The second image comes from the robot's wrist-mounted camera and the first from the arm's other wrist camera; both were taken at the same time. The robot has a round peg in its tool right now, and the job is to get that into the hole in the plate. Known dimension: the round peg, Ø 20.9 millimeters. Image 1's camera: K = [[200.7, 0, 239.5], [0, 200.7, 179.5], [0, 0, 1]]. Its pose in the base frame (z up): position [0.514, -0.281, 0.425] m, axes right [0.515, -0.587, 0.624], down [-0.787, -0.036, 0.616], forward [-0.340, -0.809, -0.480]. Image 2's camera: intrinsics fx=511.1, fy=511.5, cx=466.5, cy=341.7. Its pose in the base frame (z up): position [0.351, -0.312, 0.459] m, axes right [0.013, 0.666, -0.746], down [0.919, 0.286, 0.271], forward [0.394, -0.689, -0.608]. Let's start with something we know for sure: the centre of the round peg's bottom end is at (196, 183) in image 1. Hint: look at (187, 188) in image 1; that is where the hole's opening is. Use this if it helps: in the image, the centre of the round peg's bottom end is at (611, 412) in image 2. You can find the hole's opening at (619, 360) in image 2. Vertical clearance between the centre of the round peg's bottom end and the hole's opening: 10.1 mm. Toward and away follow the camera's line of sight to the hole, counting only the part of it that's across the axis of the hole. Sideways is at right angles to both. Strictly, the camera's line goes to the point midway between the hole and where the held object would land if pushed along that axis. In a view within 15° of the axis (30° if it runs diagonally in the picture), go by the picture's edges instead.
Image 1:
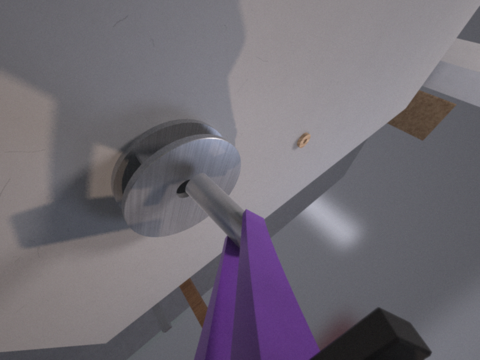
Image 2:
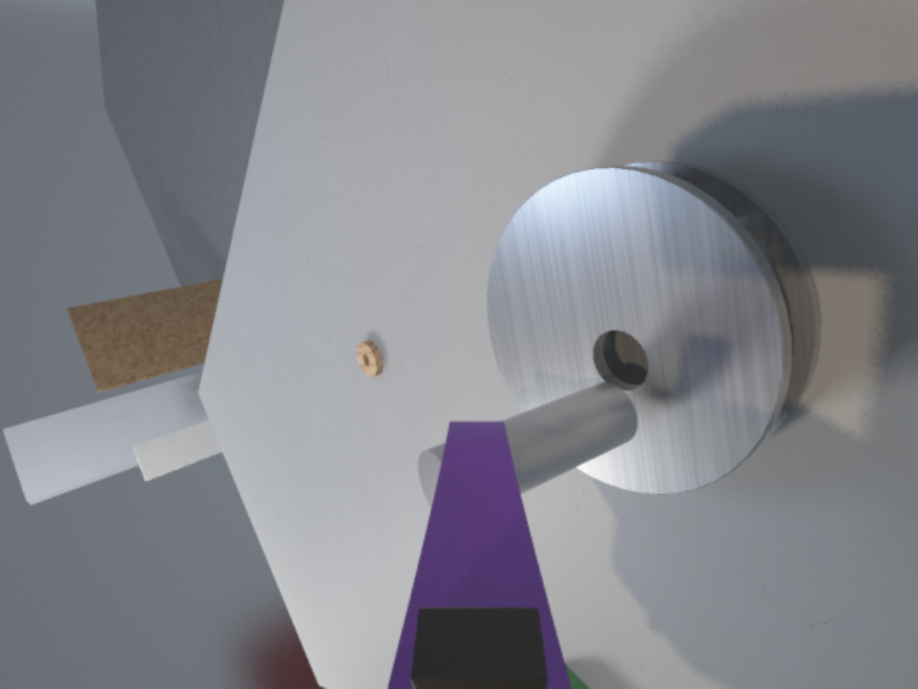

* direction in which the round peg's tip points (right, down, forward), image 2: [0.83, -0.23, 0.50]
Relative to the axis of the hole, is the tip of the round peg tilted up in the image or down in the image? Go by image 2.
down
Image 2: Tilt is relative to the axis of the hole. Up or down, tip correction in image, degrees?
Up 6°
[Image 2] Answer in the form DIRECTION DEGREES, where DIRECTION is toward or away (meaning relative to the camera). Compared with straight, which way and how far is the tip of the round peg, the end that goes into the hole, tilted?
toward 6
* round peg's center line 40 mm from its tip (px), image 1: (230, 217)
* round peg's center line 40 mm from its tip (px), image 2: (515, 454)
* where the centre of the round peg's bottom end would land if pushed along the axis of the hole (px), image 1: (189, 175)
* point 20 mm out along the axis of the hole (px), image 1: (200, 204)
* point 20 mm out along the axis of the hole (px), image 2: (583, 379)
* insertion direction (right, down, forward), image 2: [0.75, -0.27, 0.61]
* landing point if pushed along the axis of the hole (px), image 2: (628, 402)
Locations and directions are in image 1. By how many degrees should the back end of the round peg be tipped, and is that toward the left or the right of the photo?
5°, toward the left.
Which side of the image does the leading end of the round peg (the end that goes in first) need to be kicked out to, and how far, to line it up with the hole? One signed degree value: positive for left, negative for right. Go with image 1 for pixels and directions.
-5°
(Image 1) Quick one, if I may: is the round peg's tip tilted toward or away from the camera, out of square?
Toward
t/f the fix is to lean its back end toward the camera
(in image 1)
true
